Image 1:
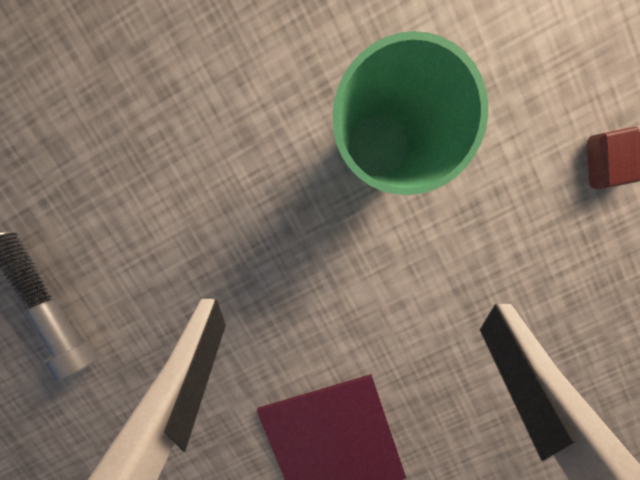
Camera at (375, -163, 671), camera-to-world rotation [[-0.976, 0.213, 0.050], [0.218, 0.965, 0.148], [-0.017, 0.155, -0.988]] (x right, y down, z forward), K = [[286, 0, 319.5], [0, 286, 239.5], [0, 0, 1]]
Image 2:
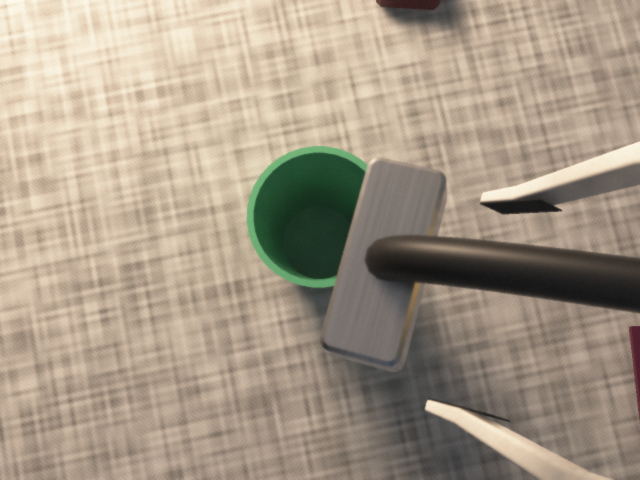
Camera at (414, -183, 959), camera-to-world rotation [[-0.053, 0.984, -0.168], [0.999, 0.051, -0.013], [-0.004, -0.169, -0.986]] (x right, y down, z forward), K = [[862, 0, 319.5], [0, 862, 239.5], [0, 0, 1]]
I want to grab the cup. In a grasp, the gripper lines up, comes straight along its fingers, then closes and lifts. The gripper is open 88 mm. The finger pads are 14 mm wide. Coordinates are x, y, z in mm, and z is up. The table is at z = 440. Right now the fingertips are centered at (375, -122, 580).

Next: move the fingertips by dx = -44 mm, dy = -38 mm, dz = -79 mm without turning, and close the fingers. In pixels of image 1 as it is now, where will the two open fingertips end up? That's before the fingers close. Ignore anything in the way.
(324, 181) and (476, 183)

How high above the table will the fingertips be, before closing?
61 mm

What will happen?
It slips out as the fingers close.
